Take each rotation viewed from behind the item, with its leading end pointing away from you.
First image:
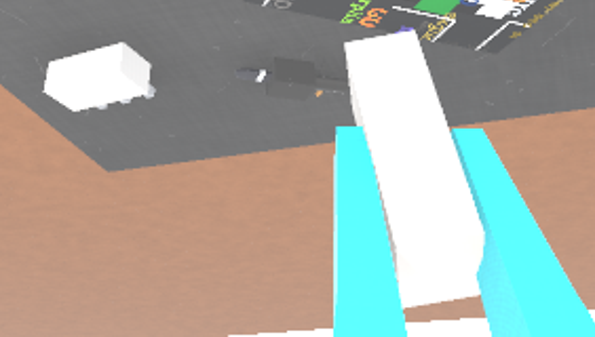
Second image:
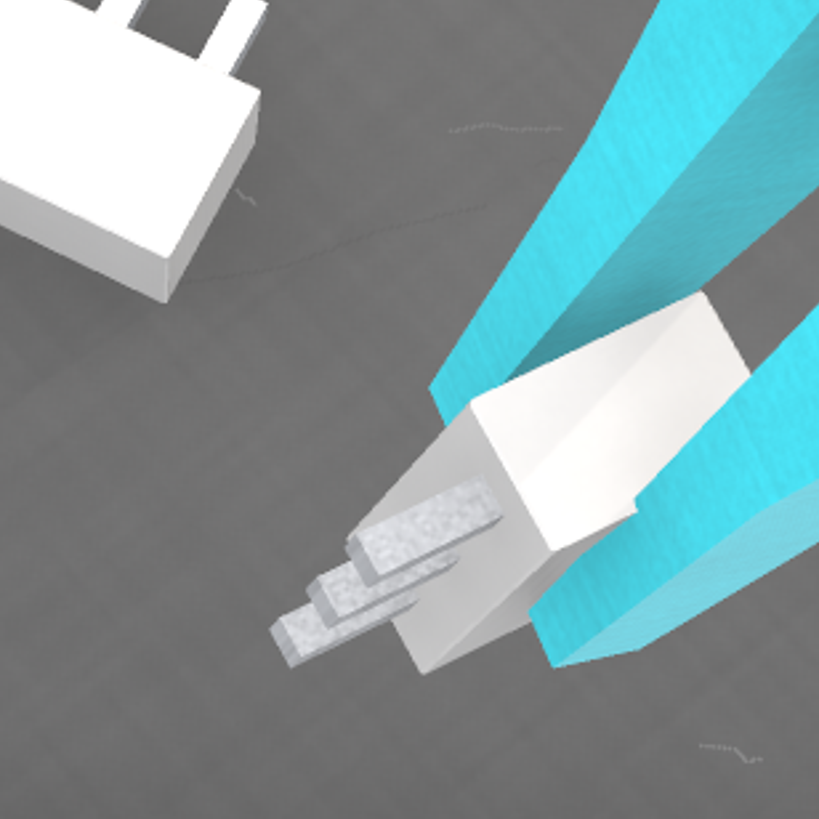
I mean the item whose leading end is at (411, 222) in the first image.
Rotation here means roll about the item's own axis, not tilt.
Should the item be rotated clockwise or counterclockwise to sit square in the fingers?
Clockwise
